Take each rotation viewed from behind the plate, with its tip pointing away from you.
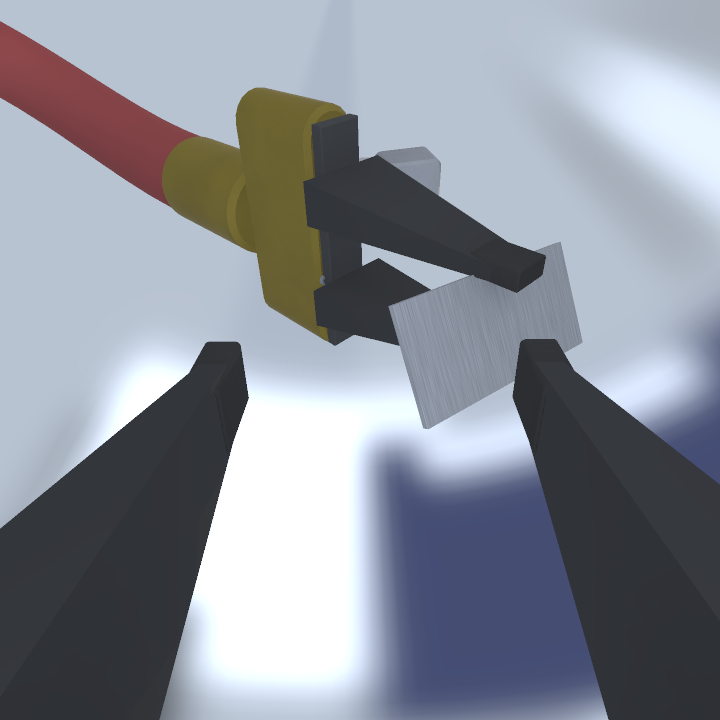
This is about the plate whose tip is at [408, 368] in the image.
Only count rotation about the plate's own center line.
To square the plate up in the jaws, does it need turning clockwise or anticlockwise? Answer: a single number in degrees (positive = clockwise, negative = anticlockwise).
-30
